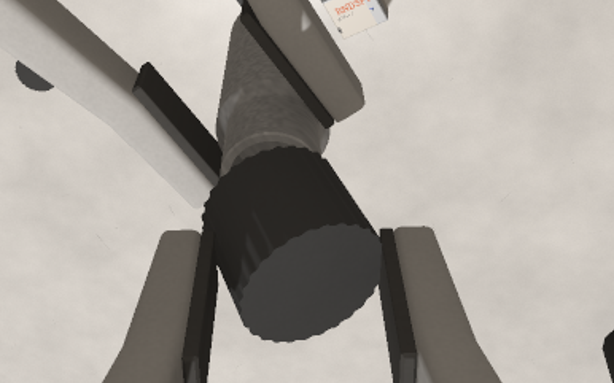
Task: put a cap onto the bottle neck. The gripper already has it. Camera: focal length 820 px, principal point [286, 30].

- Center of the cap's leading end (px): [270, 203]
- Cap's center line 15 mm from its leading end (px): [301, 260]
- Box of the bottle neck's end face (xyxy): [222, 134, 320, 219]
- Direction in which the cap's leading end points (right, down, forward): [-0.38, -0.49, 0.79]
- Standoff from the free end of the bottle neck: 9 mm
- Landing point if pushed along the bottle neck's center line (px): [271, 178]
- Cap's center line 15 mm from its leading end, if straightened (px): [268, 254]
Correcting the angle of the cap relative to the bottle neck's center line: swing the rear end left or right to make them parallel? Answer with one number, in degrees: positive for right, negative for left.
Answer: -22
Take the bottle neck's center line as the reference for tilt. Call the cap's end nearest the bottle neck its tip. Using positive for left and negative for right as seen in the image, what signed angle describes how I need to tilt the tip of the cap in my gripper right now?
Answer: -22°
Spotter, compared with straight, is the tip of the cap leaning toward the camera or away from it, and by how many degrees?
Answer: Toward the camera, 9°
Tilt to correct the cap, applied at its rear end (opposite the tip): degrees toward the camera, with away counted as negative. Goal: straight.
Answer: 9°
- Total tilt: 24°
